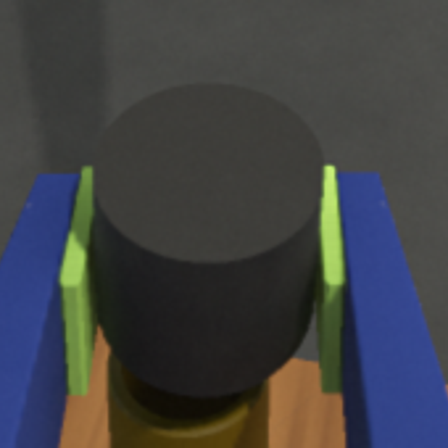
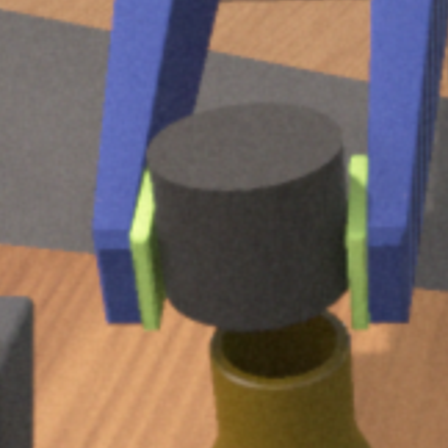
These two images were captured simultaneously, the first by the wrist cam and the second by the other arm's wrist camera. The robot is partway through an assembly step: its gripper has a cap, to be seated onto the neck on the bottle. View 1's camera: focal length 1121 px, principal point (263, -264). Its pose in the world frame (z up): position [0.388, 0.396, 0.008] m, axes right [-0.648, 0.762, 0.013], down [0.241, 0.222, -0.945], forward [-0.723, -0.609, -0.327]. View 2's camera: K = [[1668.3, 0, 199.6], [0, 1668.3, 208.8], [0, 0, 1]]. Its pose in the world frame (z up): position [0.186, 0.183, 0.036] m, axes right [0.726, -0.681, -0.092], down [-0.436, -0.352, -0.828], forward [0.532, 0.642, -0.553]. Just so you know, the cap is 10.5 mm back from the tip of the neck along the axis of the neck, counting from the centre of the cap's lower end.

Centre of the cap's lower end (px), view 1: (205, 294)
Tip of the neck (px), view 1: (188, 360)
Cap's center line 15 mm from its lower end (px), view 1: (208, 204)
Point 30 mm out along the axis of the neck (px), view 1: (186, 161)
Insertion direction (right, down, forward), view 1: [-0.01, 0.94, 0.33]
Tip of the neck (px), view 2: (279, 341)
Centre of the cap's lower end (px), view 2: (259, 281)
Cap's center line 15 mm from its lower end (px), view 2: (248, 185)
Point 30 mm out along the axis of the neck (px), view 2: (264, 162)
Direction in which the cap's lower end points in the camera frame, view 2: [0.11, 0.88, 0.46]
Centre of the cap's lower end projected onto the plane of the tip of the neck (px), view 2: (264, 340)
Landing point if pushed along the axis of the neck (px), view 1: (205, 361)
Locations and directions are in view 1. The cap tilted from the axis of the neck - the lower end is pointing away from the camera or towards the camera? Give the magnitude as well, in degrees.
5.9° away
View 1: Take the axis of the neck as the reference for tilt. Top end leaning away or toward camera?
toward
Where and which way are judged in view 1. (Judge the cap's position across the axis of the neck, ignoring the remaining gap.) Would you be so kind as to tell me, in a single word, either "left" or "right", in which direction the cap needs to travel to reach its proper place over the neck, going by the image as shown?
left
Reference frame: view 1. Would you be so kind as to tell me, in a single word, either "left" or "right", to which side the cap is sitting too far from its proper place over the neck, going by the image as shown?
right
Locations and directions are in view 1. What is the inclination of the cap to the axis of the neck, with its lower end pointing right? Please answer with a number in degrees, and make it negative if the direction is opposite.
-1.3
